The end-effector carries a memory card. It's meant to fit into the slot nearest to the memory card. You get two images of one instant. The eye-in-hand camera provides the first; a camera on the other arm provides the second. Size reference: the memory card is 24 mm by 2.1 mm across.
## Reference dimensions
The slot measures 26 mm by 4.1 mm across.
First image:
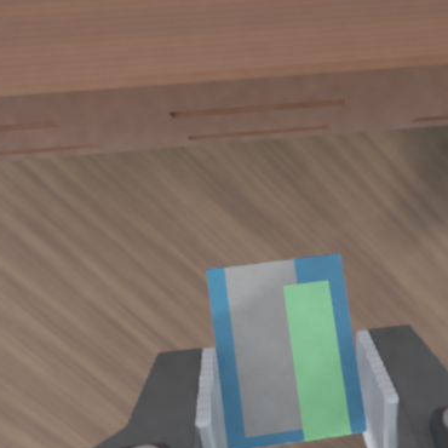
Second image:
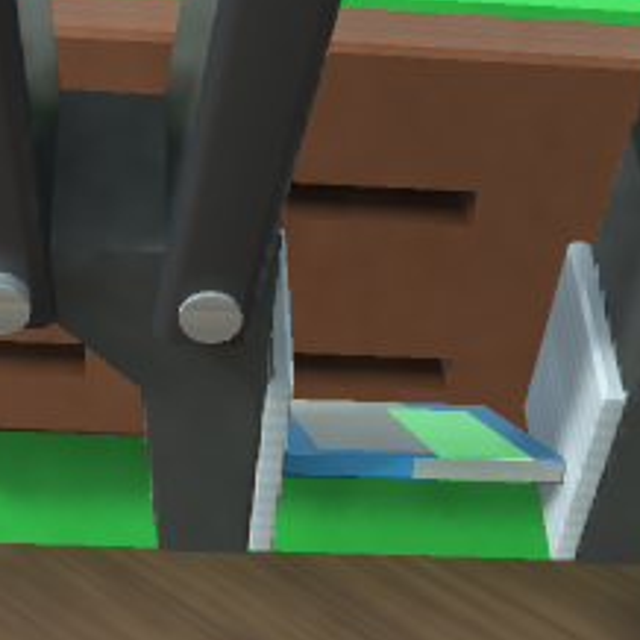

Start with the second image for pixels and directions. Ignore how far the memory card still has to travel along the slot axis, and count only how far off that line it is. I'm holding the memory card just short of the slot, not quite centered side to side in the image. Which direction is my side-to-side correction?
Leftward.
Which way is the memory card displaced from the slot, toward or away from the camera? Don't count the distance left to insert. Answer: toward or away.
toward
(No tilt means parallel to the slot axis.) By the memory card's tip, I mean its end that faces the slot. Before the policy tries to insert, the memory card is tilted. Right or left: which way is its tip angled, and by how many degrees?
Left, 6 degrees
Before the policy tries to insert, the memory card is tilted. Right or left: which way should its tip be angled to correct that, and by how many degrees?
Right, 6 degrees
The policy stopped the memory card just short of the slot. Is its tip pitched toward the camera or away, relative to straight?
Its tip is pitched away from the camera.
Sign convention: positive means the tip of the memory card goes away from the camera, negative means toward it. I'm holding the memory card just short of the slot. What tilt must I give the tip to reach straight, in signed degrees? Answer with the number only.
-18
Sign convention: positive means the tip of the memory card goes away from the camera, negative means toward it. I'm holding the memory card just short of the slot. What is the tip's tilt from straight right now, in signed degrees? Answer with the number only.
18
